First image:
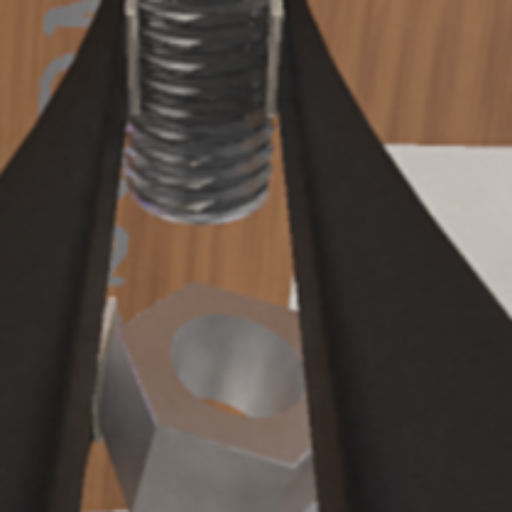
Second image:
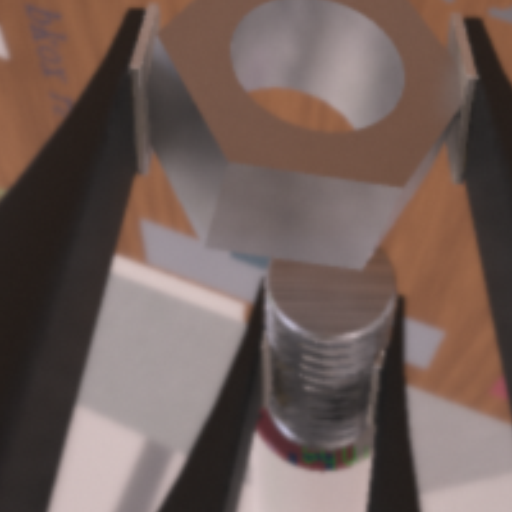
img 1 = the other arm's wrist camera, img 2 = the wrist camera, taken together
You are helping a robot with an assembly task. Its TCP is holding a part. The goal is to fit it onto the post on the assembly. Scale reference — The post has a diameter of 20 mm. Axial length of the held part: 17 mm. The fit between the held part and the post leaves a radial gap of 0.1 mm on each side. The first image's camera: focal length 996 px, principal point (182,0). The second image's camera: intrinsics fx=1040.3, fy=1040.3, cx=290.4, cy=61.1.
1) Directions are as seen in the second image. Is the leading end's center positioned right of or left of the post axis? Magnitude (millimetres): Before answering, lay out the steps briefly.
Leading end at (287,149), post at (331,278)
Gap along the axis ≈ 29.1 mm
Pushed straight on, it lands at (285,272)
Its miss has a component of 45.4 px left
Scale that way ≈ 6.88 px/mm
Offset = 45.4 / 6.88 = 6.6 mm
=> 6.6 mm left

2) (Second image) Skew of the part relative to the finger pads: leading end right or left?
left

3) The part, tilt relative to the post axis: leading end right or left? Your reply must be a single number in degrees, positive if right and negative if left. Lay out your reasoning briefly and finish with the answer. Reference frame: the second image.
Leading end at (287,149)
10 mm back along its center line: (304,99)
If it were straight, that would be at (288,97)
The difference has a component of 16.9 px right
At about 8.46 px/mm, that's 16.9 / 8.46 = 2.0 mm
Its back end leans asin(2.0 / 10) = 12° that way, so its leading end points left
=> -12
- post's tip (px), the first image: (198,187)
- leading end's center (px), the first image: (238,362)
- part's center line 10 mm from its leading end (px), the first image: (221,414)
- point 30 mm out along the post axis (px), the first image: (192,366)
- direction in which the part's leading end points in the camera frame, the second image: [-0.21, 0.66, 0.73]
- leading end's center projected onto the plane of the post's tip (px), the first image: (247,189)
